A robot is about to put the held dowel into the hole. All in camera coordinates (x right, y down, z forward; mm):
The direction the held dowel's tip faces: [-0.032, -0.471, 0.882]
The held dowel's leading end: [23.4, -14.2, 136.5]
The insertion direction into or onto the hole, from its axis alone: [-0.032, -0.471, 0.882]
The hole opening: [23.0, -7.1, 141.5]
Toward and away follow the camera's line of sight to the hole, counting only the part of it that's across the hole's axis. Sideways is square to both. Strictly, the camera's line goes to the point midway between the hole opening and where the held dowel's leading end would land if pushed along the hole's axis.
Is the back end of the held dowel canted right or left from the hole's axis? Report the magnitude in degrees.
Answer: 0°

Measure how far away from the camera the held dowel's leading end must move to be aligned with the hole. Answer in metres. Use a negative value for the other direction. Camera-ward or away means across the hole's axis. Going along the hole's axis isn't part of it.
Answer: 0.0076

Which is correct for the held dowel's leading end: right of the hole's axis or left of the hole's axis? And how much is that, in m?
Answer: right, 0.0041 m

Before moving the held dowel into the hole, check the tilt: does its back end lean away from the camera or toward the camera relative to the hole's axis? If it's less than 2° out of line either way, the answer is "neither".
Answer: neither
